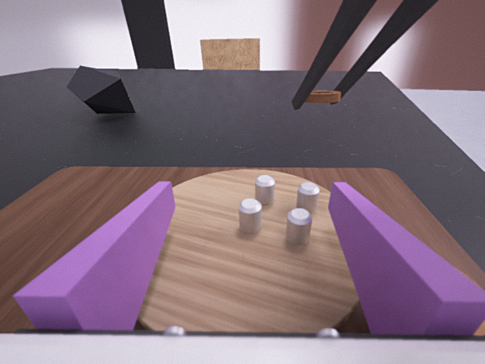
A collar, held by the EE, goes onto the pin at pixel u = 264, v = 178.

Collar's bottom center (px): (319, 100)
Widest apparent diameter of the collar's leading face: 41 px
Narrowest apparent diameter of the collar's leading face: 5 px
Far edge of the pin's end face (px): (265, 175)
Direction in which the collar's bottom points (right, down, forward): [0.03, 0.91, 0.42]
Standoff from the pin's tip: 45 mm
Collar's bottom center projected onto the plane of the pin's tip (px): (310, 167)
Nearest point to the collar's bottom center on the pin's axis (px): (265, 108)
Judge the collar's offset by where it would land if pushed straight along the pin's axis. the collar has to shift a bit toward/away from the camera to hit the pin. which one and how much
toward, 19 mm
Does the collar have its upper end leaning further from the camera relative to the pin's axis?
Yes
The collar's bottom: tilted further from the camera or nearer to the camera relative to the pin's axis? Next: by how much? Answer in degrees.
Nearer, 7.5°
